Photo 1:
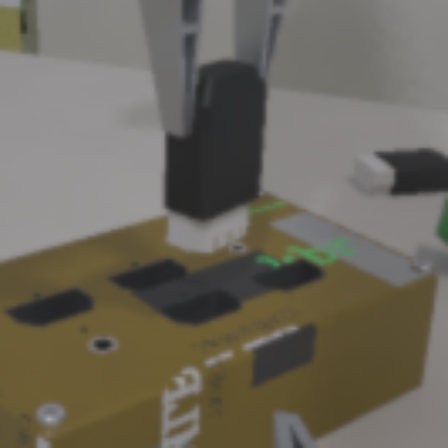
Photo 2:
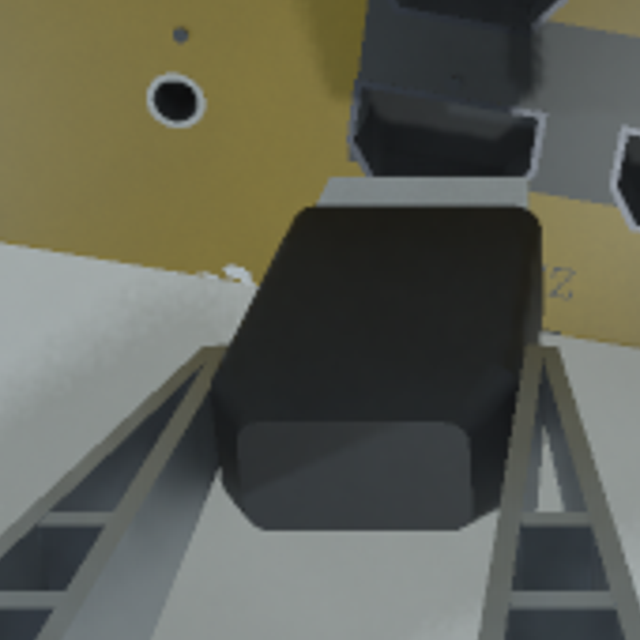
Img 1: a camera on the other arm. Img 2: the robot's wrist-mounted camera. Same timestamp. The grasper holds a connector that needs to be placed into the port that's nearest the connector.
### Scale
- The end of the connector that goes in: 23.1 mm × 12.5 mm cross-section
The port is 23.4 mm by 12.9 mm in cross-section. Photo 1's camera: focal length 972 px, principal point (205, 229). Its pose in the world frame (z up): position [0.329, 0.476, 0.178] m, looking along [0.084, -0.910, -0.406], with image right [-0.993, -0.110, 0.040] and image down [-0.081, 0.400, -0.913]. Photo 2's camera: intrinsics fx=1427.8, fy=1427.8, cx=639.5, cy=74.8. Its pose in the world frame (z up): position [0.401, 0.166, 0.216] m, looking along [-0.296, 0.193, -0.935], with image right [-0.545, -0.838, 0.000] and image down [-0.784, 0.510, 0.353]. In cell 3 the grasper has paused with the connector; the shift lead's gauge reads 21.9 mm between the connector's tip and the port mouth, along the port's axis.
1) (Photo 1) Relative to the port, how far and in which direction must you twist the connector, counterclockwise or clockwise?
Twist it 11° clockwise.
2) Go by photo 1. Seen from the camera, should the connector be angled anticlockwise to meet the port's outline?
No
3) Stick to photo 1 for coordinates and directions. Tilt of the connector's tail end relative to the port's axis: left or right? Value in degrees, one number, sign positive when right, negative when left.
0
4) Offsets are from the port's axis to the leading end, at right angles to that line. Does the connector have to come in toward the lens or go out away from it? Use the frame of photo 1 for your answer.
in
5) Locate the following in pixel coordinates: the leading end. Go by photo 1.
(211, 237)
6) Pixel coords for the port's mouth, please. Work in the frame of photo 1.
(203, 307)
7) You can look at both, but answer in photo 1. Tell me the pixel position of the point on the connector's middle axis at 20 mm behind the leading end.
(214, 171)
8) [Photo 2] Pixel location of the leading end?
(432, 223)
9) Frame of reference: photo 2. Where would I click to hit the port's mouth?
(443, 147)
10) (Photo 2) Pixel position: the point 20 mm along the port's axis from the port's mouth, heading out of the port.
(421, 214)
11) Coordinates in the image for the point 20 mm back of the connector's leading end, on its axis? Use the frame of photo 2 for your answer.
(406, 309)
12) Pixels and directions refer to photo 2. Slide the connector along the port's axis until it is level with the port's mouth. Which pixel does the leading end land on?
(455, 148)
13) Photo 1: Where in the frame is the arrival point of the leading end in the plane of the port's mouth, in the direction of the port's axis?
(207, 306)
